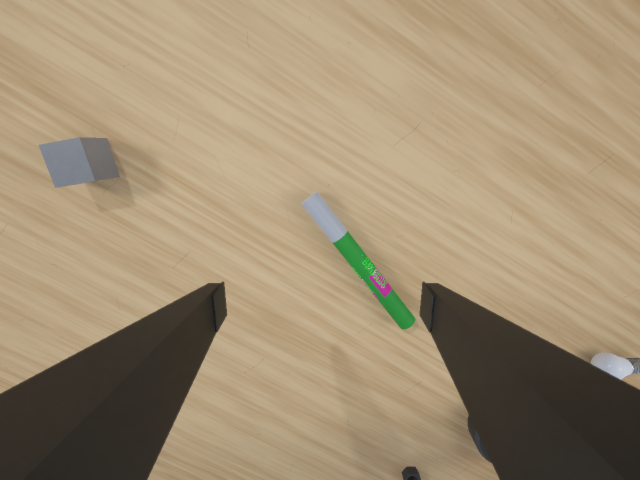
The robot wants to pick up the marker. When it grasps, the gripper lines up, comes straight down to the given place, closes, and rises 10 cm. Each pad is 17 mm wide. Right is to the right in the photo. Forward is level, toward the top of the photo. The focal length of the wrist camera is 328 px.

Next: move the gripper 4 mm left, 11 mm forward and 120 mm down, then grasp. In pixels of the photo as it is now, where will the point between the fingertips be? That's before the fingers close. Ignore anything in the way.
(318, 219)

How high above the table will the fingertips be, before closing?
5 mm

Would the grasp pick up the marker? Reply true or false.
true

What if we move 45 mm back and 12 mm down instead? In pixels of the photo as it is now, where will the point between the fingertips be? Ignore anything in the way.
(322, 362)

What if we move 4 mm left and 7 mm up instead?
(314, 305)
